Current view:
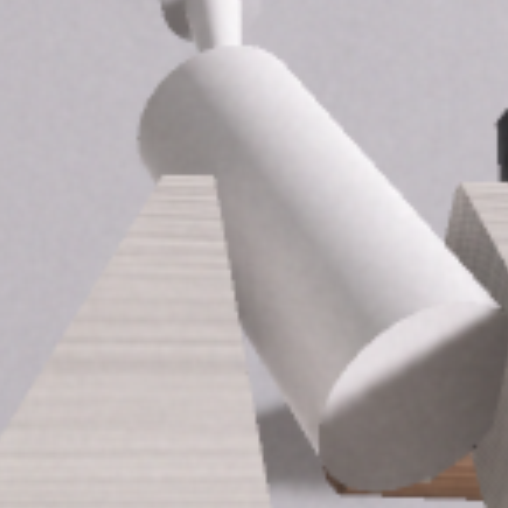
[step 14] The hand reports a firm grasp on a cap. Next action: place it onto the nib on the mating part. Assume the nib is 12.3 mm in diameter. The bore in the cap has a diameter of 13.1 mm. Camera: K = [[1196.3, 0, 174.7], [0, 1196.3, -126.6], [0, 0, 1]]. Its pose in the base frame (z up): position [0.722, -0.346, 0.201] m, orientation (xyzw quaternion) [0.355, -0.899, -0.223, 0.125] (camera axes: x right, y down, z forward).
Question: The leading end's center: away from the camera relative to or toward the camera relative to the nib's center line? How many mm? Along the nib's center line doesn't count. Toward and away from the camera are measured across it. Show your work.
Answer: Leading end at (217, 119), nib at (222, 68)
Gap along the axis ≈ 6.3 mm
Pushed straight on, it lands at (211, 78)
Its miss has a component of 7.8 px away from the camera
Scale that way ≈ 7.71 px/mm
Offset = 7.8 / 7.71 = 1.0 mm
=> 1.0 mm away

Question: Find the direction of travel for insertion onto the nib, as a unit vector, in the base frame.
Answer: [0.00, 0.00, -1.00]

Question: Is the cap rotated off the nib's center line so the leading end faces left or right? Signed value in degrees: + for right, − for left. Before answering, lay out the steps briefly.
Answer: Leading end at (217, 119)
30 mm back along its center line: (374, 331)
If it were straight, that would be at (256, 384)
The difference has a component of 124.7 px right
At about 13.19 px/mm, that's 124.7 / 13.19 = 9.5 mm
Its tail end leans asin(9.5 / 30) = 18° that way, so its leading end points left
=> -18

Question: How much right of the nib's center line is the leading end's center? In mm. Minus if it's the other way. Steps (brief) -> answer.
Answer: Leading end at (217, 119), nib at (222, 68)
Gap along the axis ≈ 6.3 mm
Pushed straight on, it lands at (211, 78)
Its miss has a component of 12.0 px left
Scale that way ≈ 9.82 px/mm
Offset = 12.0 / 9.82 = 1.2 mm
=> -1.2

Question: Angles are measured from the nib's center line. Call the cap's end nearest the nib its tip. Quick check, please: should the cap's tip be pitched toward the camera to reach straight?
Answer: Yes

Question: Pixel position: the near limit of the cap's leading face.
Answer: (204, 49)

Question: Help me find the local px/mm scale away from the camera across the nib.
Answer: 7.7

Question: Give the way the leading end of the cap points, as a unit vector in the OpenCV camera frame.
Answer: [-0.37, -0.36, 0.86]
